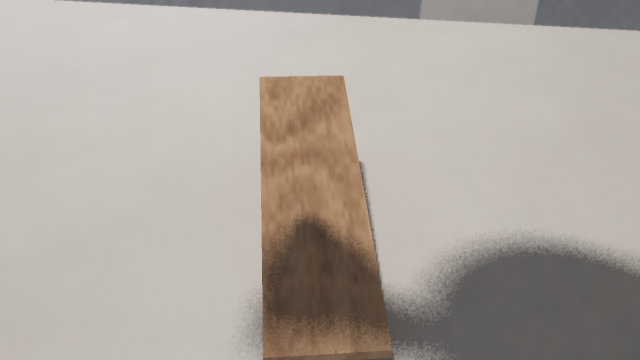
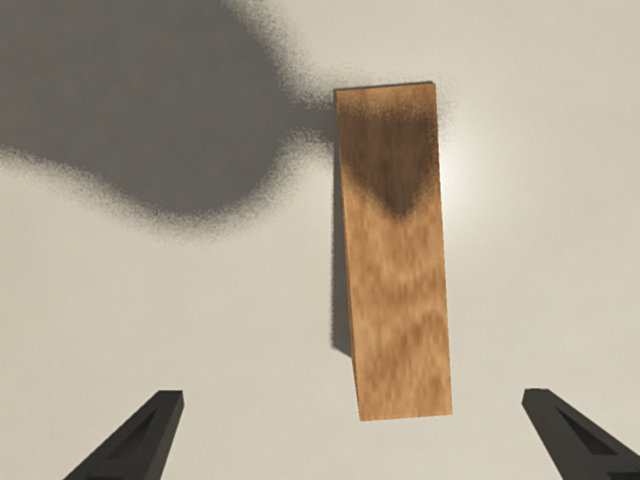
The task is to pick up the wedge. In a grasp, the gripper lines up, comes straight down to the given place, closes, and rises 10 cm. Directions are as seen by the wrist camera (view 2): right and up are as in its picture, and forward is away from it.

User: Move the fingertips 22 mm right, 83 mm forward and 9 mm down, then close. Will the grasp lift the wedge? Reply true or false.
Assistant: true
